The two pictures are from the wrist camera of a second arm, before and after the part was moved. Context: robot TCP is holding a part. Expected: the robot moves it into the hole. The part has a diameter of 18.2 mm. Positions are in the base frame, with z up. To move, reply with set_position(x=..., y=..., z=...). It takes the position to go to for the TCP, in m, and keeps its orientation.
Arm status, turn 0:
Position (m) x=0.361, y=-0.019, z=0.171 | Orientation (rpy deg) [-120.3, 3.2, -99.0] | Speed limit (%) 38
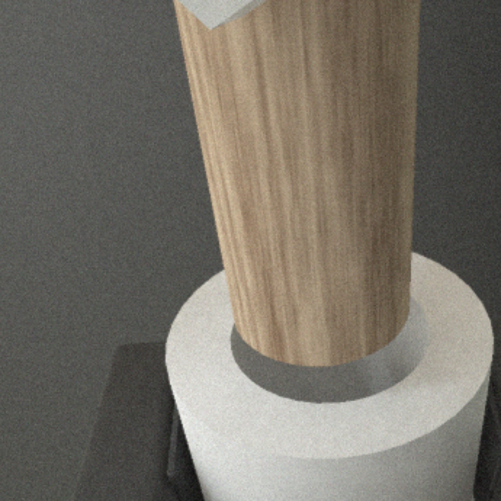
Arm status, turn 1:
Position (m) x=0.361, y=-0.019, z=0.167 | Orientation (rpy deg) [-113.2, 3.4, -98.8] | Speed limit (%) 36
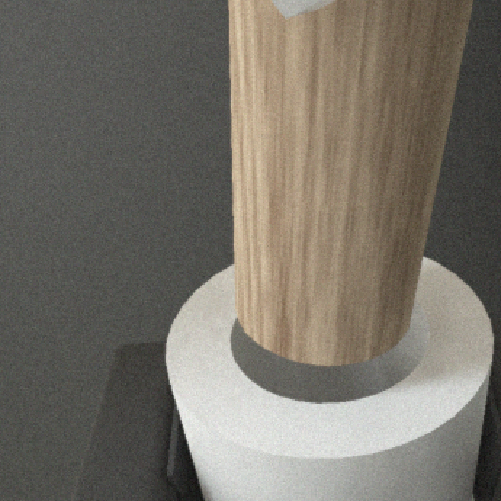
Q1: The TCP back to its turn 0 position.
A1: set_position(x=0.361, y=-0.019, z=0.171)
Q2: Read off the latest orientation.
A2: [-113.2, 3.4, -98.8]
